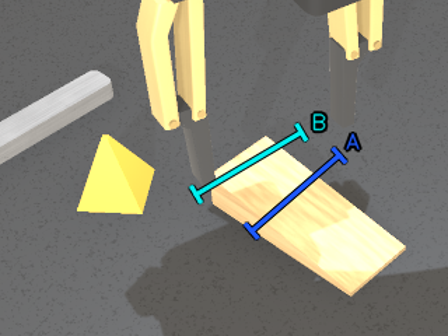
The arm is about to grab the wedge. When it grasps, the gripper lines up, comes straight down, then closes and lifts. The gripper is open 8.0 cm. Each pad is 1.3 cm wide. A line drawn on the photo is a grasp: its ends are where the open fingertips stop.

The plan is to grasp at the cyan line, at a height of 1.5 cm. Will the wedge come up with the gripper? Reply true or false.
true
